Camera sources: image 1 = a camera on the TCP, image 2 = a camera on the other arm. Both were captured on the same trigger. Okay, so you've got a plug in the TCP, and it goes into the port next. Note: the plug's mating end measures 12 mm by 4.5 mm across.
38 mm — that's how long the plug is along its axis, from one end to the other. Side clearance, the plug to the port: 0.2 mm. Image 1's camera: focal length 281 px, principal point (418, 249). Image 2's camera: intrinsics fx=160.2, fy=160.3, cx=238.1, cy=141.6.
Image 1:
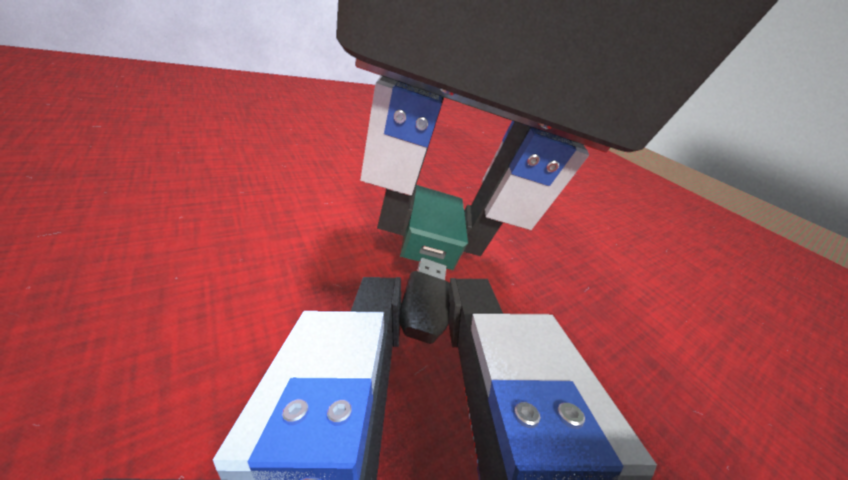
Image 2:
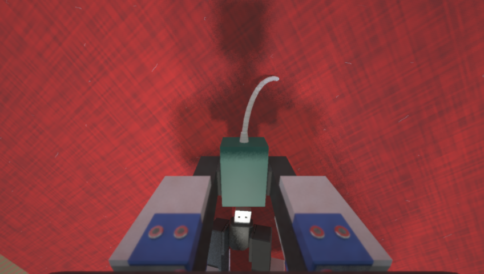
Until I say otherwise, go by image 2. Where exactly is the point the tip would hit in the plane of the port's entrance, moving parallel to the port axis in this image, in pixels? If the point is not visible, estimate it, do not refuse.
(243, 198)
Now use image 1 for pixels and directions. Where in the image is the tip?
(432, 264)
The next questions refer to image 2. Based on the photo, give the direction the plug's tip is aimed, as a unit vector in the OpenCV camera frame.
[0.10, -0.94, -0.32]
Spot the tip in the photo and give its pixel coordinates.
(243, 208)
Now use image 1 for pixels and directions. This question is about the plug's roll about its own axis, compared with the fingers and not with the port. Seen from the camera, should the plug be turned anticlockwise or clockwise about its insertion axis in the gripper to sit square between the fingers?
Anticlockwise
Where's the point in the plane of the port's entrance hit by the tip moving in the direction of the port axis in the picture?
(433, 252)
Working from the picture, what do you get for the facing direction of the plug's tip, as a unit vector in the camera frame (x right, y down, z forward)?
[0.15, -0.60, 0.79]
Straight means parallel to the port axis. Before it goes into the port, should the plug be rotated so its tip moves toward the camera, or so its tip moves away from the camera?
It should be rotated so its tip moves toward the camera.
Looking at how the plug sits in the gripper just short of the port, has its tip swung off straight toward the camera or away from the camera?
Its tip has swung 2.3° away from the camera.
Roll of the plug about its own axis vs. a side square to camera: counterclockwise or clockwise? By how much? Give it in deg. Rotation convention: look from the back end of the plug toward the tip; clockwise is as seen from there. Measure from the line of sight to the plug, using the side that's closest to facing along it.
clockwise, 11.6°
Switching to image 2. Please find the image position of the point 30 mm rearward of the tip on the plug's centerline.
(239, 239)
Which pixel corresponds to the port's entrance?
(243, 198)
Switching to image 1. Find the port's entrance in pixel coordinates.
(432, 252)
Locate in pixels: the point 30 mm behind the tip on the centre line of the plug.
(423, 316)
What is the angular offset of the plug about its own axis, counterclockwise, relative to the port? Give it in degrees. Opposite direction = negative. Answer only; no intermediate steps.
-1.0
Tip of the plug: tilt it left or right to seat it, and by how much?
Left by 5.2°
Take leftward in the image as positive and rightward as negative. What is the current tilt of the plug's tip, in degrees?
-5.2°
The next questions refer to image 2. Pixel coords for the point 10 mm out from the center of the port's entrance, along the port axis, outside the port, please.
(243, 209)
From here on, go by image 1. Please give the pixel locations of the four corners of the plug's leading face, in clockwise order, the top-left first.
(421, 257), (446, 265), (443, 272), (418, 264)
